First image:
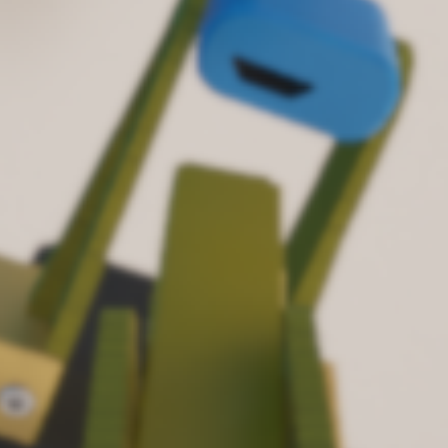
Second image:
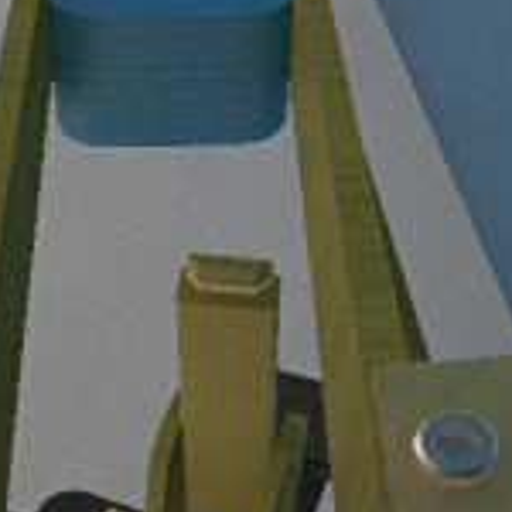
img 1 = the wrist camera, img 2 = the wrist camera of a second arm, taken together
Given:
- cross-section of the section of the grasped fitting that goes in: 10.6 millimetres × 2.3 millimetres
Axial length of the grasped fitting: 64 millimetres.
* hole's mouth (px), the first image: [270, 80]
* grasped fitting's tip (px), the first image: [225, 176]
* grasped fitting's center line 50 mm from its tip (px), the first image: [208, 427]
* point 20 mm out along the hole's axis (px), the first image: [269, 160]
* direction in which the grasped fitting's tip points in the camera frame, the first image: [0.04, -0.36, 0.93]
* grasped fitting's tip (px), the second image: [228, 263]
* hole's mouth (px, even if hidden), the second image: [198, 123]
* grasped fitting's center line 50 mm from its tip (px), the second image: [229, 464]
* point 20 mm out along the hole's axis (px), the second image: [197, 244]
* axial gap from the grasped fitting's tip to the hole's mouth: 19 mm
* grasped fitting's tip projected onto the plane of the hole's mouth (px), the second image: [232, 148]
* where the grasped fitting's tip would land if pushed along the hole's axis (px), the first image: [230, 99]
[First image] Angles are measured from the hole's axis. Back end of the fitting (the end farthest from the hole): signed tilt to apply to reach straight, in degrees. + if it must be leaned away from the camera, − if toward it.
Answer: 5°
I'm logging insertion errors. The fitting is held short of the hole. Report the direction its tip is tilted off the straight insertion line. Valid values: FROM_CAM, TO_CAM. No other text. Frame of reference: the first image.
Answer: FROM_CAM
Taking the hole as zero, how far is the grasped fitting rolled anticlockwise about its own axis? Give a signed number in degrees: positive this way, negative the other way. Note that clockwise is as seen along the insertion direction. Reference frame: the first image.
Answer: +11
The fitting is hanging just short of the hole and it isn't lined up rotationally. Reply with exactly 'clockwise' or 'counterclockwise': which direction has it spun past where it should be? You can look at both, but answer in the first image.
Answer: counterclockwise
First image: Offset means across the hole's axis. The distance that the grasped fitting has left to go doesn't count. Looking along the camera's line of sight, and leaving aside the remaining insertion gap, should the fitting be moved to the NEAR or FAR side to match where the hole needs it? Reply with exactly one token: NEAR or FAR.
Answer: NEAR
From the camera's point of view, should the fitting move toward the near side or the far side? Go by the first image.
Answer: Toward the near side.
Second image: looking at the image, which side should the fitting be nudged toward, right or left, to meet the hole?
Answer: left
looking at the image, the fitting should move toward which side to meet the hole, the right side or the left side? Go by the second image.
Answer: the left side
